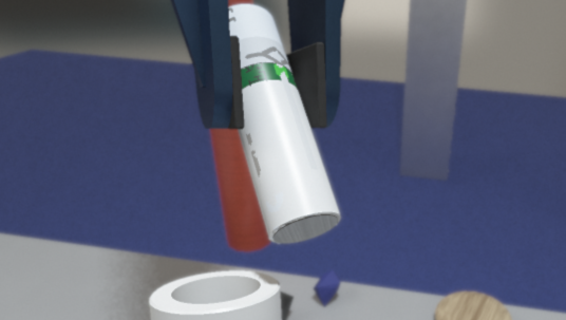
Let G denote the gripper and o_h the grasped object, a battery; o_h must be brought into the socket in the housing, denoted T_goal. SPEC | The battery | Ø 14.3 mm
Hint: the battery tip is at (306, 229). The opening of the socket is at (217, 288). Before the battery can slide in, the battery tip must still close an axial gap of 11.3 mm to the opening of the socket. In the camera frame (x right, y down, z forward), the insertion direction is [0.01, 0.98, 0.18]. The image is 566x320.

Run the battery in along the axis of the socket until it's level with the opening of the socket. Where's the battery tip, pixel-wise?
(308, 285)

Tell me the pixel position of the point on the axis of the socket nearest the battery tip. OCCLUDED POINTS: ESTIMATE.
(212, 232)

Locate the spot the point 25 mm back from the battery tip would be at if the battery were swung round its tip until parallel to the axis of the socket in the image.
(300, 97)

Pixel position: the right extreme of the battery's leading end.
(341, 220)

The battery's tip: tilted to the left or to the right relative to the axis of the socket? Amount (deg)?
11 degrees right

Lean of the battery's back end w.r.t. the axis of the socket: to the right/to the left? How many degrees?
11 degrees left

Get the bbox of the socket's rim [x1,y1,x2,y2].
[171, 275, 260, 304]

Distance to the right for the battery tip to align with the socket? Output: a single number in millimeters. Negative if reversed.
-17

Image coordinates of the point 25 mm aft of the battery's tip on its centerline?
(272, 121)

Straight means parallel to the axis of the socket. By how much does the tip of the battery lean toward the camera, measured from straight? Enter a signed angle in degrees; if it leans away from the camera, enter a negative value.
32°

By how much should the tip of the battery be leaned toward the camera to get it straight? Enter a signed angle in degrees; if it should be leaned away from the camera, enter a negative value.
-32°

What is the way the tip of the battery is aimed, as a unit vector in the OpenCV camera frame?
[0.34, 0.90, -0.29]
